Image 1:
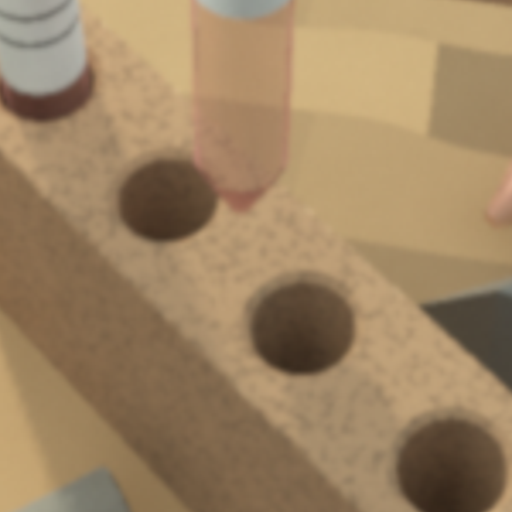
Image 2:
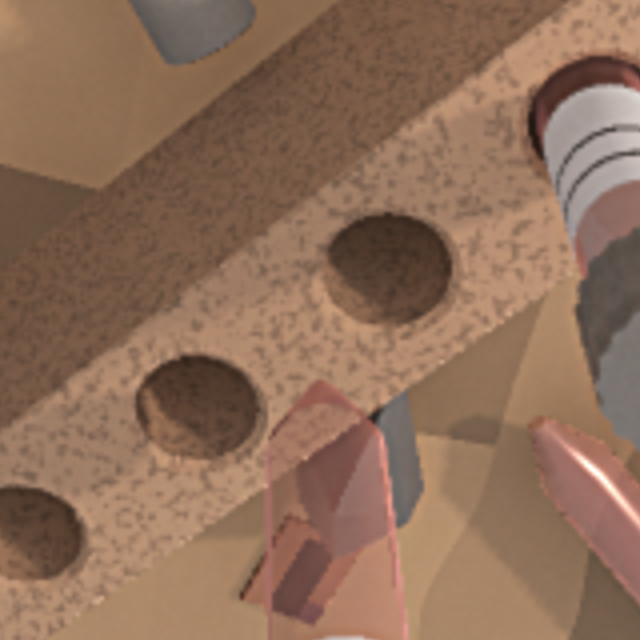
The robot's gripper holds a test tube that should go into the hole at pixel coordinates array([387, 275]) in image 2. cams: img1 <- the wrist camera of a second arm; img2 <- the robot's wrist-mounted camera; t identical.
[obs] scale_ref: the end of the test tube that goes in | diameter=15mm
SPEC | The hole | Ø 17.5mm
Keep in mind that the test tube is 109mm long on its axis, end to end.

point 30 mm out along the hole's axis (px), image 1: (158, 88)
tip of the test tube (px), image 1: (241, 204)
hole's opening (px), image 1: (168, 195)
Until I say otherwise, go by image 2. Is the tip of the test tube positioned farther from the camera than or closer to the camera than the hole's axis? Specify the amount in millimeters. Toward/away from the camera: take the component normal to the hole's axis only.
12.2 mm farther
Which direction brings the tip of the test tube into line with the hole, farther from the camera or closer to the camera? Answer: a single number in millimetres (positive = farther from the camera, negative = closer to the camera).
-12.2
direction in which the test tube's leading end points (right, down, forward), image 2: [-0.06, -0.48, 0.87]
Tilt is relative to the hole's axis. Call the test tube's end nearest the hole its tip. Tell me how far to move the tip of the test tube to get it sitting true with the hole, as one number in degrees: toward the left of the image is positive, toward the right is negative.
-2.4°
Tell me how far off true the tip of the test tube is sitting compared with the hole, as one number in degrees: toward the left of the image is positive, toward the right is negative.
2.4°
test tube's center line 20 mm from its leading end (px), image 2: (327, 485)
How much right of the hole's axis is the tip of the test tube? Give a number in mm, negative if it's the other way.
-9.3
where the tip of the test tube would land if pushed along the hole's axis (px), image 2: (321, 355)
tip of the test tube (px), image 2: (321, 391)
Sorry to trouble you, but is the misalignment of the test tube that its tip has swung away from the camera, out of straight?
No
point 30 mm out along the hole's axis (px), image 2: (396, 398)
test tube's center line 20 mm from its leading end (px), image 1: (241, 128)
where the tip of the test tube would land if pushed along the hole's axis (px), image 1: (242, 235)
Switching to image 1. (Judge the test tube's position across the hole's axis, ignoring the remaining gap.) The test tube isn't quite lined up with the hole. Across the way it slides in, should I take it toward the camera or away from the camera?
away
